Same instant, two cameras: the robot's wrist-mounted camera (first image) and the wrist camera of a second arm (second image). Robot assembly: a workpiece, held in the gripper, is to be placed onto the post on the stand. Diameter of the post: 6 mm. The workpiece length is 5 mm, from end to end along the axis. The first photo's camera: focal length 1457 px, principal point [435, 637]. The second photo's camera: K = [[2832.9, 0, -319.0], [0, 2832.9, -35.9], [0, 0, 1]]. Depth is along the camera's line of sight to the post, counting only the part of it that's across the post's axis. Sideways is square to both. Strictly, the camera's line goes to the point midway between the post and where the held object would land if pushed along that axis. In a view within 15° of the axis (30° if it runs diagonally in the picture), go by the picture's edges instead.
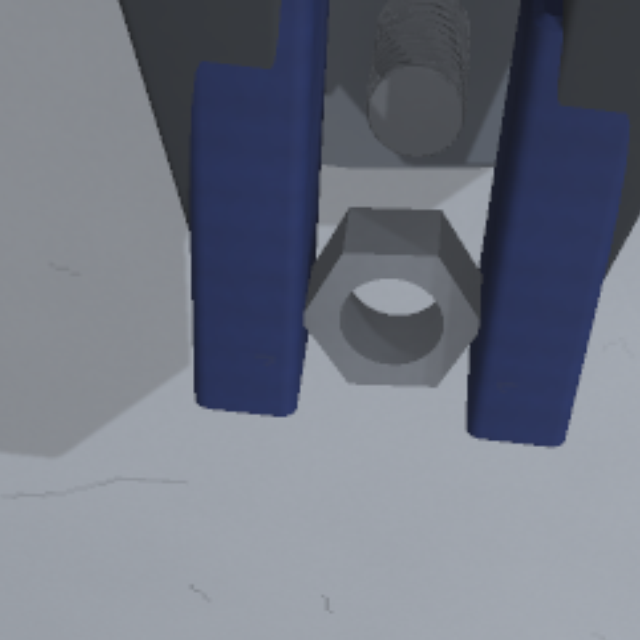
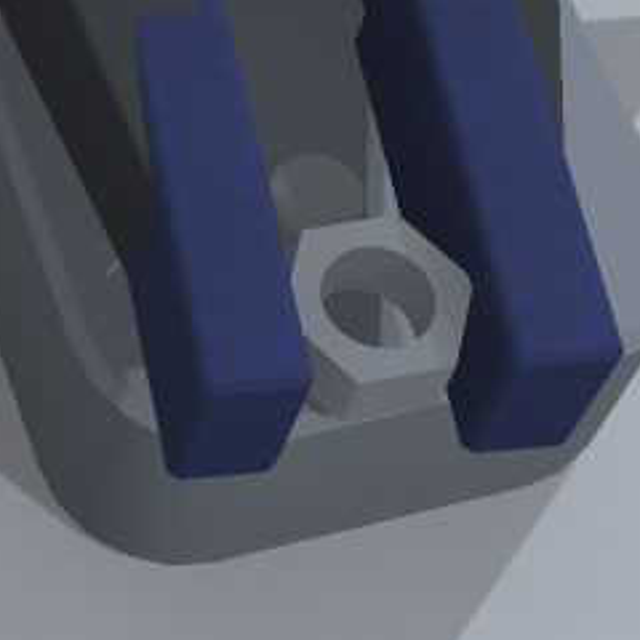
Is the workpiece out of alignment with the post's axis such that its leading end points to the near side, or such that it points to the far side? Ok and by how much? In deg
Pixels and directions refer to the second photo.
1° to the near side
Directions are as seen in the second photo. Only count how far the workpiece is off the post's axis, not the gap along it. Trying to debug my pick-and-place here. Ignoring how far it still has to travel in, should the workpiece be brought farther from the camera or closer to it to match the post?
Farther
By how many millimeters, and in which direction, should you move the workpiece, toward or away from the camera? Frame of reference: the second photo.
8.6 mm away from the camera
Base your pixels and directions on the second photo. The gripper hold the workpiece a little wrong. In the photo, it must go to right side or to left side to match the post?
Left side
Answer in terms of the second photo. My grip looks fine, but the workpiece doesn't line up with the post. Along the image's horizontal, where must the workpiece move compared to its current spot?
To the left of it.
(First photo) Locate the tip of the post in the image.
[415, 114]
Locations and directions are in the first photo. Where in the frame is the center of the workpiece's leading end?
[396, 273]
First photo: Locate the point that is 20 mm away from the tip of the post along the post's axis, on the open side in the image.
[393, 331]
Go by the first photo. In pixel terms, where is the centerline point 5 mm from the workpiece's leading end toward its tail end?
[391, 321]
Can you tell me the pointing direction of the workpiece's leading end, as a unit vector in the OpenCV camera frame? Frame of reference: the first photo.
[0.05, -0.75, 0.66]
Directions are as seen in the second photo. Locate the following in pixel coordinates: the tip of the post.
[317, 194]
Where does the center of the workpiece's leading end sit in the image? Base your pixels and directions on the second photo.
[359, 339]
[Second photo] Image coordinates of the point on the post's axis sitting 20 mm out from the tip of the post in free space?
[389, 11]
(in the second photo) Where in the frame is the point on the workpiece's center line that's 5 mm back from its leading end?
[377, 298]
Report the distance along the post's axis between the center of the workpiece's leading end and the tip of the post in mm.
1.4 mm
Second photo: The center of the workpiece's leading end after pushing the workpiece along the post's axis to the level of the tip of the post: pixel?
[355, 350]
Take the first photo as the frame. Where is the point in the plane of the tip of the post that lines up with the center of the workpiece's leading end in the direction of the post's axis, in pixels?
[398, 260]
